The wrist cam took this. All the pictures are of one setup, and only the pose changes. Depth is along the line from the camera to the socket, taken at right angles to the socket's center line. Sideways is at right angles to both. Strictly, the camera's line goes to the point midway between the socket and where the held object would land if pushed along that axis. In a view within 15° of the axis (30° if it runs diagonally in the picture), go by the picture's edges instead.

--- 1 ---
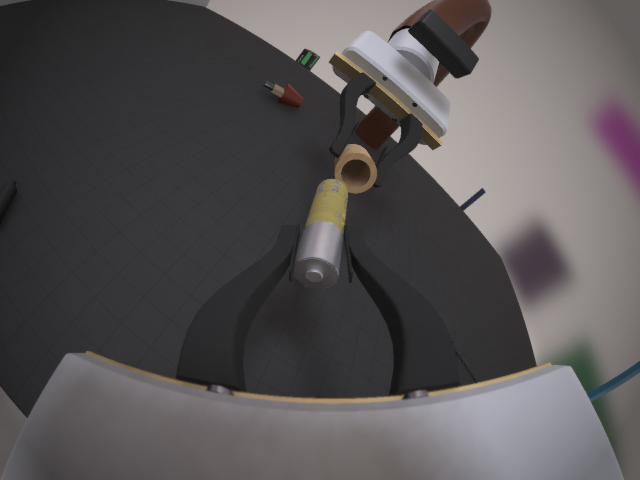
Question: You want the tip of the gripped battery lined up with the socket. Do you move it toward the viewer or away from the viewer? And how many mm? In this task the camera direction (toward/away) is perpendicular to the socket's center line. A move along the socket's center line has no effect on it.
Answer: Toward, 3.7 mm
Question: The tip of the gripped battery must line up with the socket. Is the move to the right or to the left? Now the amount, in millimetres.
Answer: Right, 15.8 mm
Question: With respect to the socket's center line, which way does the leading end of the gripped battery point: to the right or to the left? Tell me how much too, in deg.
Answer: Right, 7.2°
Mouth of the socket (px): (355,173)
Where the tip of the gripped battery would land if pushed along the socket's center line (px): (332,182)
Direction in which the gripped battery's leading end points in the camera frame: [0.14, -0.61, 0.78]

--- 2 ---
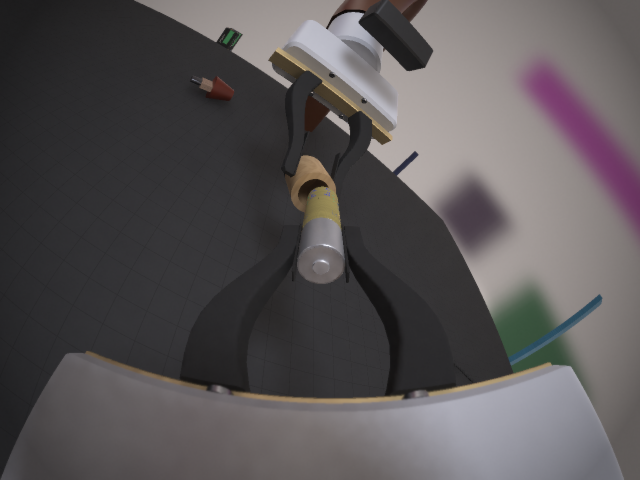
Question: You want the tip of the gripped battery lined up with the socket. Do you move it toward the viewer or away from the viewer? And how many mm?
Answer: Toward, 5.4 mm
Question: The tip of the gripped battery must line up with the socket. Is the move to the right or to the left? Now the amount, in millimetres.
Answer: Left, 2.6 mm
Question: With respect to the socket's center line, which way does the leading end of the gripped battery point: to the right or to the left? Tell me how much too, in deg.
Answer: Right, 10.3°
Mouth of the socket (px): (313,193)
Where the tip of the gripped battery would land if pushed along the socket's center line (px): (321,198)
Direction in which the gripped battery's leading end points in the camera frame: [0.02, -0.48, 0.88]

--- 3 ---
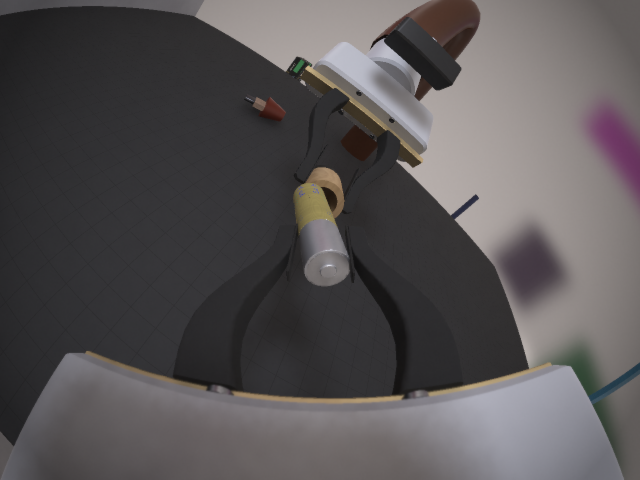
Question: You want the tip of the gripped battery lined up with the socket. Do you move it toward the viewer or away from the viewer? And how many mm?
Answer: Away, 2.9 mm
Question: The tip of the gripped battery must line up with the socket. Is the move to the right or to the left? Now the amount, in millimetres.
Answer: Right, 7.8 mm
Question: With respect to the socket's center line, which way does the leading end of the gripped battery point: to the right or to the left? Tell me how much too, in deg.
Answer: Left, 9.9°
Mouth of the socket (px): (321,201)
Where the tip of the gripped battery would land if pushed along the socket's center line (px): (308,196)
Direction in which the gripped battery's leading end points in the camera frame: [-0.15, -0.54, 0.83]

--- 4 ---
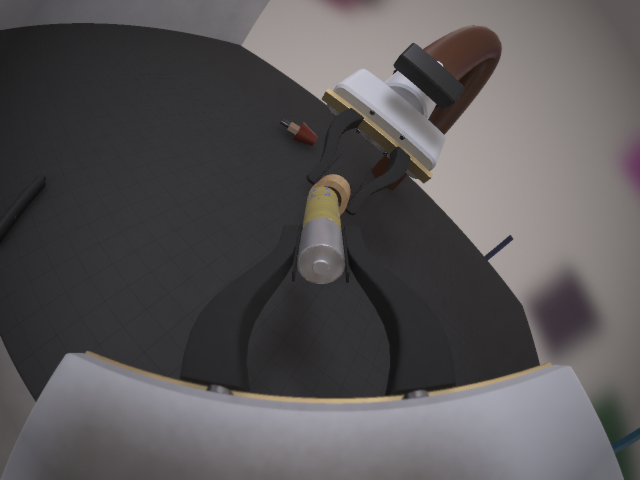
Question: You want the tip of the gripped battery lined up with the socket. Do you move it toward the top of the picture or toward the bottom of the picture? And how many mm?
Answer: Down, 4.6 mm
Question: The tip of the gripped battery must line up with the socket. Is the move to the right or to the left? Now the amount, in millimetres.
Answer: Left, 0.3 mm
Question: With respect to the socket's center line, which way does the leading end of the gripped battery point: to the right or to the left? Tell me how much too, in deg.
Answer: Left, 9.0°
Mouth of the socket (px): (327,200)
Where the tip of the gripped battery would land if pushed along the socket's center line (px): (328,193)
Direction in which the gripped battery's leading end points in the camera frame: [0.02, -0.48, 0.88]
